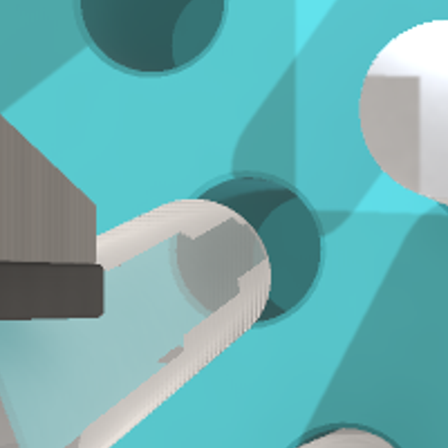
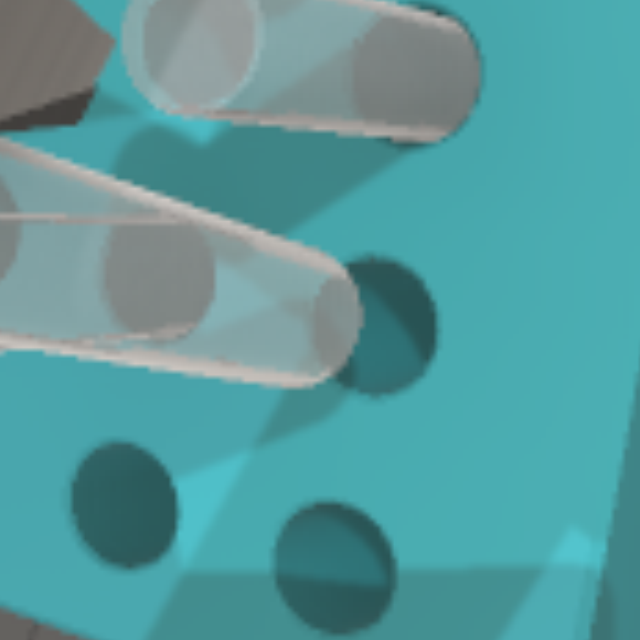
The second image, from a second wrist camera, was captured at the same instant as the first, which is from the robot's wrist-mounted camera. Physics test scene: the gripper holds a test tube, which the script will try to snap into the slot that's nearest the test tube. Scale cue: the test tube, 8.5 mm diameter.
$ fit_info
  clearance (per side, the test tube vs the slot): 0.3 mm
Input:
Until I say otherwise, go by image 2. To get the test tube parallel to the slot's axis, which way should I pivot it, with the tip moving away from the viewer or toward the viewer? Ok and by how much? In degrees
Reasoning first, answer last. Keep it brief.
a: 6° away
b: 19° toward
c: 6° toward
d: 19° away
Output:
If it were straight, the test tube would be seen about 28° from end-on
It's seen about 22° from end-on
Its rear end leans 28 - 22 = 6° toward the viewer, so its tip points away from the viewer
So: c
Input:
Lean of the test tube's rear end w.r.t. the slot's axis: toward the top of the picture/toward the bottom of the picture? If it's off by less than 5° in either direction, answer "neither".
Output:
up
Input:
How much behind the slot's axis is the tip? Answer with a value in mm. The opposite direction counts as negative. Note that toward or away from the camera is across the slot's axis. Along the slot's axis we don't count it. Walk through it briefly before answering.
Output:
Image 2: tip at (299, 318), slot at (370, 327)
Image 1: tip at (200, 271), slot at (247, 249)
Let g be the gap along the axis, d the offset away from image 2's camera, and s the offset downward in image 2
s ≈ -1.1 mm
In image 2 it looks 4.1 mm out along the axis: 0.43 g + 0.9 d + 0.01 s = 4.1
In image 1 it looks 2.5 mm out along the axis: 0.21 g - 0.7 d + 0.68 s = 2.5
Solving: g = 11.8 mm, d = -1.1 mm
So: -1.1
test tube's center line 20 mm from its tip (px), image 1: (92, 340)
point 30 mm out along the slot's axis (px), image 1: (109, 236)
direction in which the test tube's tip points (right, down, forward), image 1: [0.04, -0.17, 0.98]
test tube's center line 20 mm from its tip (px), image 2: (150, 281)
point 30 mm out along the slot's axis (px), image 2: (118, 356)
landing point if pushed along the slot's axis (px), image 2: (382, 309)
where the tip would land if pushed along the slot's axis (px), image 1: (245, 273)
